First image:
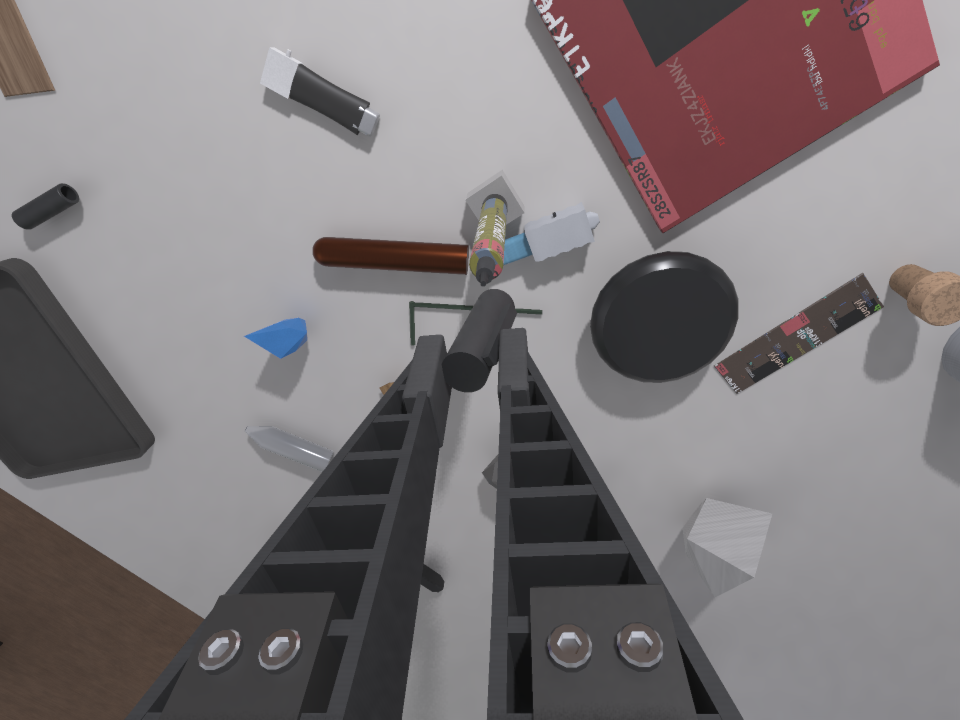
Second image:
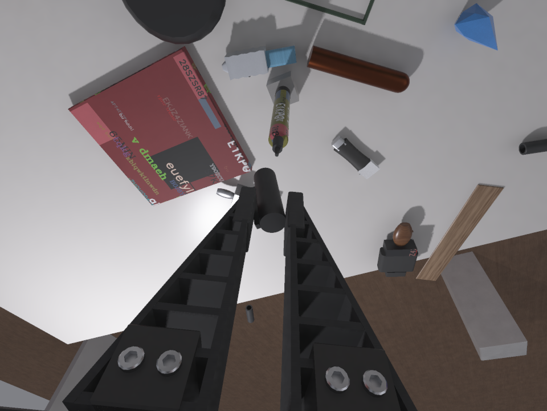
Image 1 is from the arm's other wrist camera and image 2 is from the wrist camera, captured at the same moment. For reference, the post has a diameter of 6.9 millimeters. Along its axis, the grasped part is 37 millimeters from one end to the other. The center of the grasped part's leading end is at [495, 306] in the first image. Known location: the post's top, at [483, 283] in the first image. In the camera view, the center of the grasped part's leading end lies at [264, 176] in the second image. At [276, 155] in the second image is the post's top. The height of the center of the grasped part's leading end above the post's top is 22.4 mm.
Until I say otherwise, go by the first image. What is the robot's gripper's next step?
Tilt the grasped part's rear end 10° to the right and 4° toward the viewer, pivoting on its leading end. Shift the grasped part 4.9 mm to the left and 2.3 mm away from the viewer. Then slide it straight on.
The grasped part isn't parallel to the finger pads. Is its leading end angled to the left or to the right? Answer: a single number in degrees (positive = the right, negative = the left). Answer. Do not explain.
10
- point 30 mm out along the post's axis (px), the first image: [477, 322]
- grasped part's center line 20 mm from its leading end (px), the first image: [480, 338]
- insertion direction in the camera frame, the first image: [0.06, -0.50, 0.86]
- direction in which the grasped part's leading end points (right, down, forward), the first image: [0.24, -0.52, 0.82]
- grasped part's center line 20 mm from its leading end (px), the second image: [268, 199]
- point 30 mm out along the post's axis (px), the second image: [273, 184]
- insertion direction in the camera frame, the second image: [0.06, -0.63, 0.77]
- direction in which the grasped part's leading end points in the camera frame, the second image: [-0.12, -0.62, 0.77]
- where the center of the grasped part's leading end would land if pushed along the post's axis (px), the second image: [267, 155]
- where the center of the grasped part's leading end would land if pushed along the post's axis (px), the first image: [498, 279]
